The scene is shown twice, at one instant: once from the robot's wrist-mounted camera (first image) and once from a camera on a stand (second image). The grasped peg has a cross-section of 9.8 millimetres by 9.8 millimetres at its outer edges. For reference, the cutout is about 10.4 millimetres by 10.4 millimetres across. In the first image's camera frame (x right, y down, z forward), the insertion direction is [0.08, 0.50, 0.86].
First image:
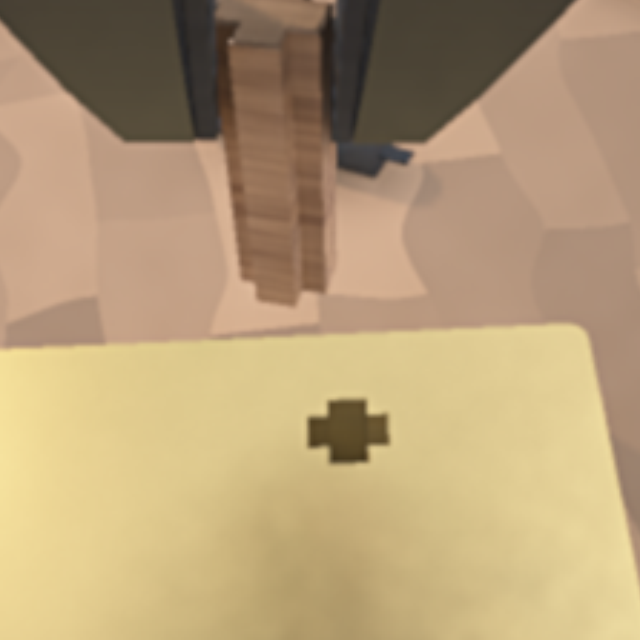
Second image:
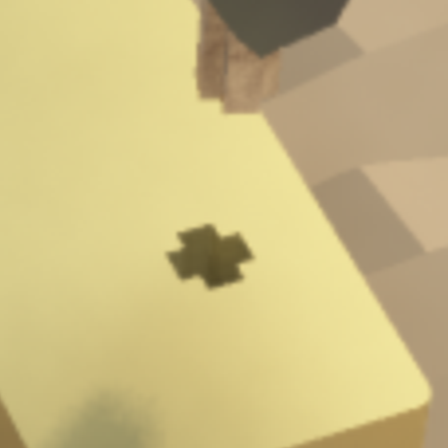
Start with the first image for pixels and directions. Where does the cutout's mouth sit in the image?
(348, 430)

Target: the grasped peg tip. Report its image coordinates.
(288, 275)

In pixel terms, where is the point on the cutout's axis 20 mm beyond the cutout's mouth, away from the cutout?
(348, 319)

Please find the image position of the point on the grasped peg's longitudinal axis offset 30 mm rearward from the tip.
(270, 10)

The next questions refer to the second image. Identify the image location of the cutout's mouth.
(210, 256)

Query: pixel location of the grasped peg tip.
(235, 87)

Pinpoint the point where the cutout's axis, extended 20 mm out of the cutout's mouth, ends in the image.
(220, 146)

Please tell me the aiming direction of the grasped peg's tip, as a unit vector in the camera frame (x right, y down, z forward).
[-0.10, 0.74, 0.66]

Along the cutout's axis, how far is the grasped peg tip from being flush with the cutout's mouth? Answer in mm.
22.4 mm

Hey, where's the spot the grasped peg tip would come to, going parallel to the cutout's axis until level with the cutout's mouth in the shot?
(224, 211)

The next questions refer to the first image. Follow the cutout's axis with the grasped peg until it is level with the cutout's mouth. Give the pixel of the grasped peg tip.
(297, 403)

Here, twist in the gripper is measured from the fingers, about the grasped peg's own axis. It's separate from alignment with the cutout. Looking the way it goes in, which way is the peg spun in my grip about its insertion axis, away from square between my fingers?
Clockwise

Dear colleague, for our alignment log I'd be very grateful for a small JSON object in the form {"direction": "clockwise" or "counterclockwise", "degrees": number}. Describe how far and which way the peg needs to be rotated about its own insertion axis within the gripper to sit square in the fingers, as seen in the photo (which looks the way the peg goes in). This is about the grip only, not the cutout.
{"direction": "counterclockwise", "degrees": 16}

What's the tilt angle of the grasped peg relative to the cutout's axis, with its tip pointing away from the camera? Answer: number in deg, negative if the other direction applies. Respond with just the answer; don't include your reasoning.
0

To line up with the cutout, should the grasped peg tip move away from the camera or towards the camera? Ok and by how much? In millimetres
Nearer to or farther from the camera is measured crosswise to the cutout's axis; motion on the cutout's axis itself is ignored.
Towards, 4.8 mm

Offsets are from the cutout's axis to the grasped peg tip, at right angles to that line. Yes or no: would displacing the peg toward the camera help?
Yes

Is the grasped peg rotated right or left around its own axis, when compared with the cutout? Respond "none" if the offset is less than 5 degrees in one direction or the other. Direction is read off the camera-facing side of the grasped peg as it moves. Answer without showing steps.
Left

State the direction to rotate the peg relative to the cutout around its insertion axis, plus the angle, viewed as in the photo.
counterclockwise, 16°

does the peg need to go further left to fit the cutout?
no

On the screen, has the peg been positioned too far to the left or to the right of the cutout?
It has been positioned too far to the left.
